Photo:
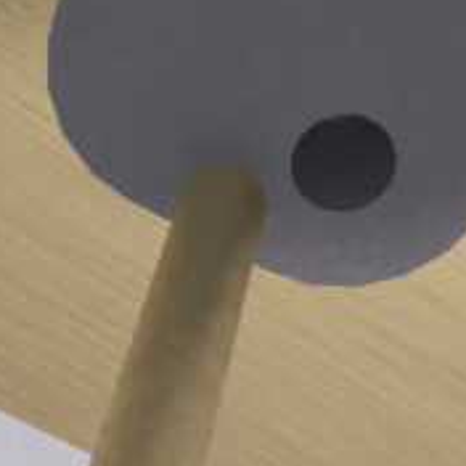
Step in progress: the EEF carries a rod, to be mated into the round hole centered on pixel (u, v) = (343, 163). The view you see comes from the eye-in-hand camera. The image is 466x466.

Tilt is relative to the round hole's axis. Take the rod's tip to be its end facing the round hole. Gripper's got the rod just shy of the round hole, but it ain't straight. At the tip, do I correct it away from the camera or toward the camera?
Toward

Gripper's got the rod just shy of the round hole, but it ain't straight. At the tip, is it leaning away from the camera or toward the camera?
Away

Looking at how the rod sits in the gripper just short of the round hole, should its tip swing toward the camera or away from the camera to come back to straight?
Its tip should swing 2° toward the camera.

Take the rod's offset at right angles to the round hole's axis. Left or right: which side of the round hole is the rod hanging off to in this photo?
left

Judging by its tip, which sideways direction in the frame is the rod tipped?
Right

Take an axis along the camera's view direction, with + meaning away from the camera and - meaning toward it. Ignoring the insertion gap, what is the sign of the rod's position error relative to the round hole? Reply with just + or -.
+
